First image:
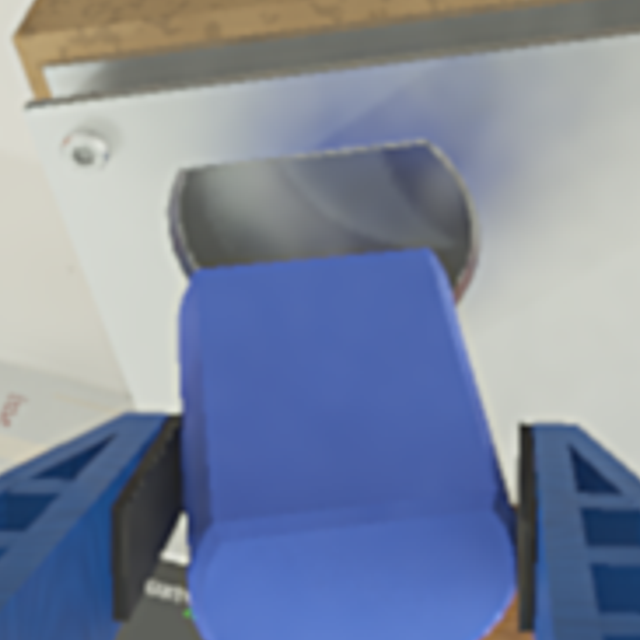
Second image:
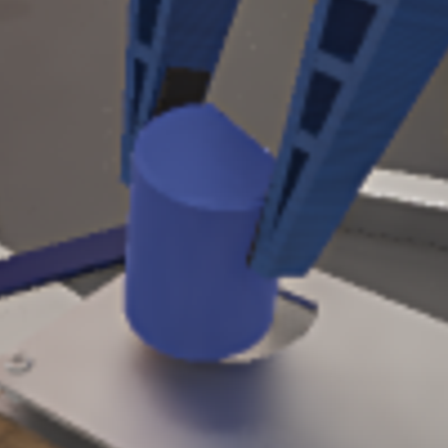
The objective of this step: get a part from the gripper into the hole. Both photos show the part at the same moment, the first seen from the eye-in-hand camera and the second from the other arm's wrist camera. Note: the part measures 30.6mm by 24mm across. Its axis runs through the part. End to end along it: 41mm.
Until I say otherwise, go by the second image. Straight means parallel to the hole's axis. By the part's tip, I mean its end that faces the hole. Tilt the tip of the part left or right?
Right
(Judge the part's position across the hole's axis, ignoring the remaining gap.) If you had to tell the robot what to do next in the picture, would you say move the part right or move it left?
I'd say move it right.
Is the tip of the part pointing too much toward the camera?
No
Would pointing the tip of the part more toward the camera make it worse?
No
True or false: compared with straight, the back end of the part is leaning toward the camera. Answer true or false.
true
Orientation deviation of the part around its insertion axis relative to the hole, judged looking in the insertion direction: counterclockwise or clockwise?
clockwise
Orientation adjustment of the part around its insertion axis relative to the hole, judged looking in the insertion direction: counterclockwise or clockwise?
counterclockwise
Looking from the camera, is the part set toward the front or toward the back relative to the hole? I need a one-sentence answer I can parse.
It is set toward the front.
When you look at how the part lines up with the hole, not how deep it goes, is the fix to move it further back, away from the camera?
Yes
